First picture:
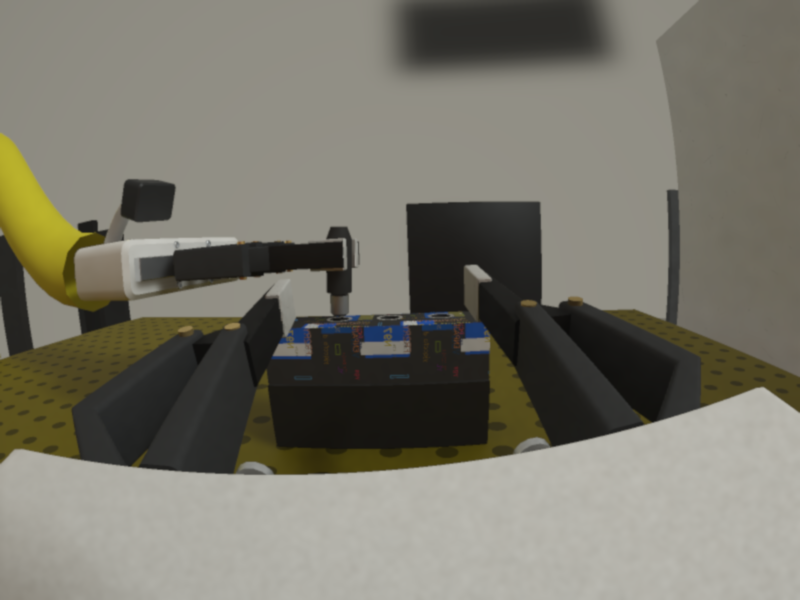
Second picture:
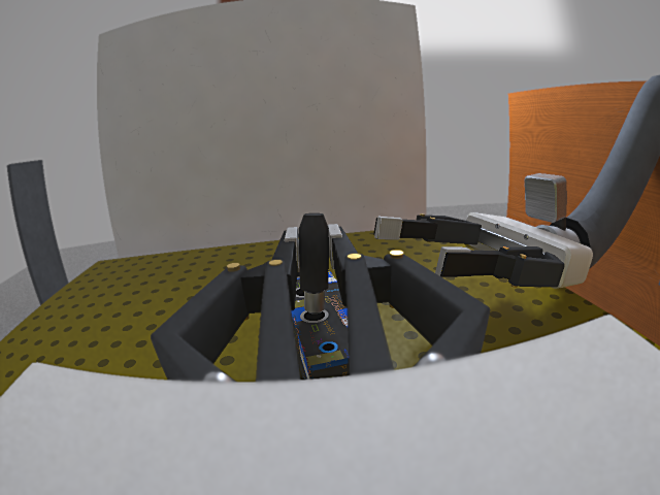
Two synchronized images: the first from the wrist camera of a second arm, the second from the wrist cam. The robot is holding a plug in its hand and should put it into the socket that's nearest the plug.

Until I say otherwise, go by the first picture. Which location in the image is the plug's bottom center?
[339, 315]

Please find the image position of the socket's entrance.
[339, 319]

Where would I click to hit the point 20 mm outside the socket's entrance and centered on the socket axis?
[337, 285]

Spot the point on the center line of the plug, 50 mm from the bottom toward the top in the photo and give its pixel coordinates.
[338, 229]

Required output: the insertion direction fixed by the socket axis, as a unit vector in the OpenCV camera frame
[0.04, 0.99, 0.14]

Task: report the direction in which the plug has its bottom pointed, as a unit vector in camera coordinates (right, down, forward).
[-0.02, 0.98, 0.22]

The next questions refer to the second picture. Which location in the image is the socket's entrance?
[314, 315]

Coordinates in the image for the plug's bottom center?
[314, 310]

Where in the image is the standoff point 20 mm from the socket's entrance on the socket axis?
[311, 281]

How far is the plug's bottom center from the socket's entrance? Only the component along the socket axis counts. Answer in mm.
2.5 mm

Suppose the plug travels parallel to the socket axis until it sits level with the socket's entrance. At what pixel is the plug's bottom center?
[315, 314]

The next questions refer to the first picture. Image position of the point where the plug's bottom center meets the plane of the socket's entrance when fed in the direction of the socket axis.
[340, 319]

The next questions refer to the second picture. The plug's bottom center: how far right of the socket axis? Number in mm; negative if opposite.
0.4

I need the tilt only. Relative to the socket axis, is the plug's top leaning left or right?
Right

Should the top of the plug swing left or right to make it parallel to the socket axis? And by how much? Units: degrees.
Left, 4°

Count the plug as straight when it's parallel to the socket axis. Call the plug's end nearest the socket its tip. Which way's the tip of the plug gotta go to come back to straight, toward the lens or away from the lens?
Away

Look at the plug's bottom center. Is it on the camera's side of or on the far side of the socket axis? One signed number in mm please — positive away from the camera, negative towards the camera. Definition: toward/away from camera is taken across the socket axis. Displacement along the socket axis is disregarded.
0.5
